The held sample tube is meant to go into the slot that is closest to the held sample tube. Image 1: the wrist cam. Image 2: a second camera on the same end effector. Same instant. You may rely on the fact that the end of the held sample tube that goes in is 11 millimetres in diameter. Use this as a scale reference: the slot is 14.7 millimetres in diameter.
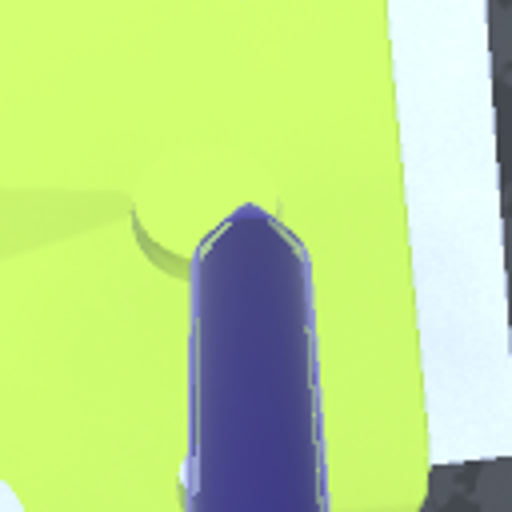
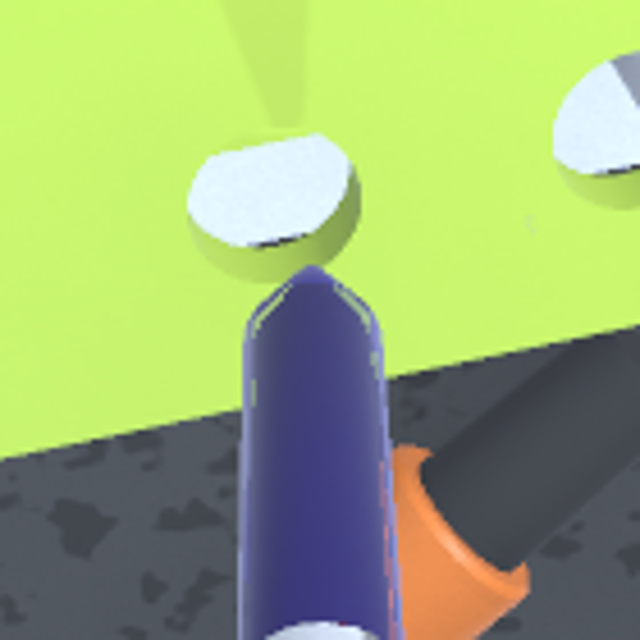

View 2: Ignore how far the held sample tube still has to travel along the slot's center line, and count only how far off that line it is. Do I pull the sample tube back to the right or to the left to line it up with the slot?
left

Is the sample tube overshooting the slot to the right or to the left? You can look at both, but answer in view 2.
right

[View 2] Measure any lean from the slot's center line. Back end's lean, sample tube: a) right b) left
b

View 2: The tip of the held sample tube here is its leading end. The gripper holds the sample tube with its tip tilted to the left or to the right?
The tip is tilted to the right.

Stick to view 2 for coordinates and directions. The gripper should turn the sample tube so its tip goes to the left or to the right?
So the tip goes to the left.

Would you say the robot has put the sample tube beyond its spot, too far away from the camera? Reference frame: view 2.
Yes

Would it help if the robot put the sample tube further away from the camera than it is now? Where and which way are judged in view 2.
No

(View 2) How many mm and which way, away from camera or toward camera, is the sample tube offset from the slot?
4 mm away from the camera.

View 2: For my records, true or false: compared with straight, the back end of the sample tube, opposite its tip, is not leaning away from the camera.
True
